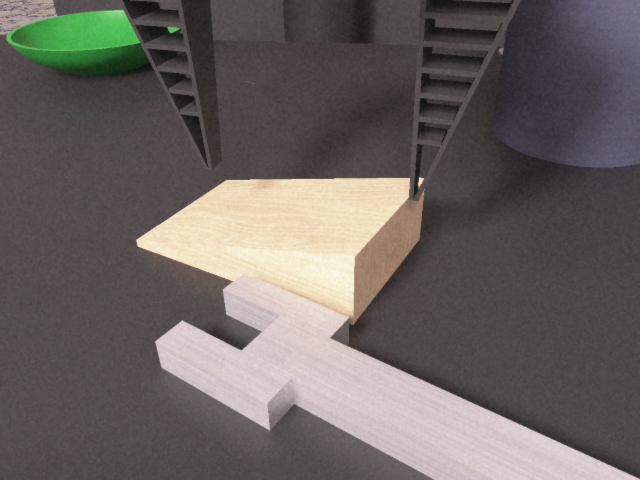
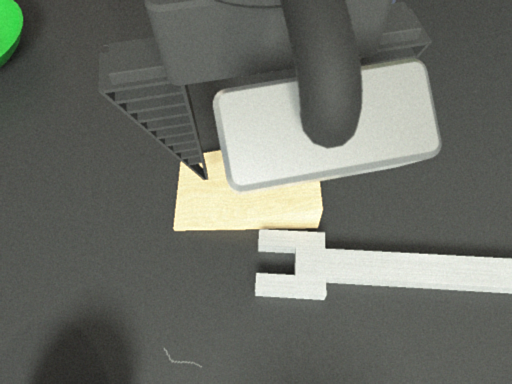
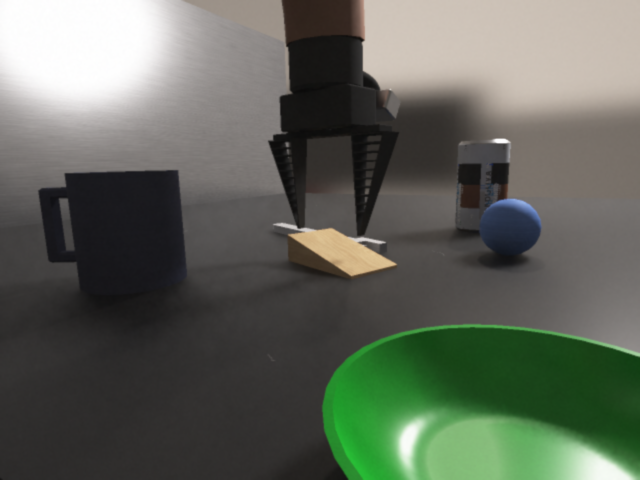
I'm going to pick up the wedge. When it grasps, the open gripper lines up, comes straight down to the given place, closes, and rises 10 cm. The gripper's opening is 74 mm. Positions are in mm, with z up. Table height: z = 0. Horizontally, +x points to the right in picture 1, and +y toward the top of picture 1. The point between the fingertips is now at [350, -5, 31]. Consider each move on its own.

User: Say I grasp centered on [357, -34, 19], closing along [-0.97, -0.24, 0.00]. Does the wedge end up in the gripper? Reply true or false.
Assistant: false

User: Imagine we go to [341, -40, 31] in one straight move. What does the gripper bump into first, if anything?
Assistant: Nothing

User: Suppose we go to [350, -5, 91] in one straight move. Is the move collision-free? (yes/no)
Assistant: yes

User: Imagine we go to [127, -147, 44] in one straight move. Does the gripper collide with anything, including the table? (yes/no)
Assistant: yes

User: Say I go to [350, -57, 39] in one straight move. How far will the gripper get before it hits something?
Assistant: All the way
